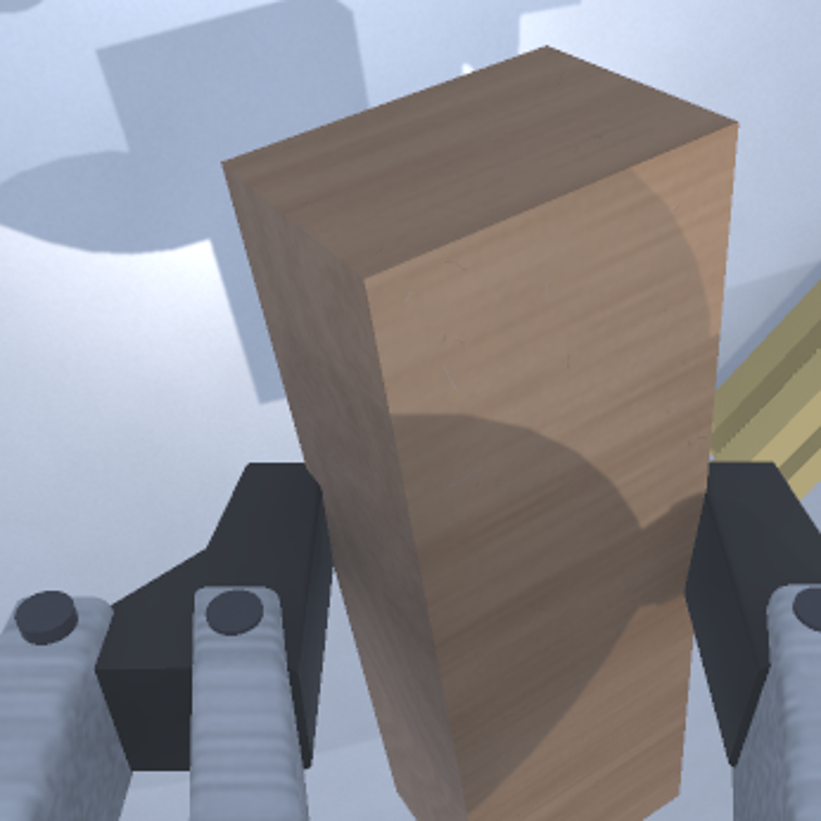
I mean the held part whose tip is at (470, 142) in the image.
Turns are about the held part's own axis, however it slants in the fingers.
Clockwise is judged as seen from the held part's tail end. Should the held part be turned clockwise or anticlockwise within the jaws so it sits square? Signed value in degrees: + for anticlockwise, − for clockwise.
32
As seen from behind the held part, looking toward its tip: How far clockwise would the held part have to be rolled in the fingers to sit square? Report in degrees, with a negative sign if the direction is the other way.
-32
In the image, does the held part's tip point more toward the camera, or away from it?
toward
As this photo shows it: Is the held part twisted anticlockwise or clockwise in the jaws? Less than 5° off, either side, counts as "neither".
anticlockwise
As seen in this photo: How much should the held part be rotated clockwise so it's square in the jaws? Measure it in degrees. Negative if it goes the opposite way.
32
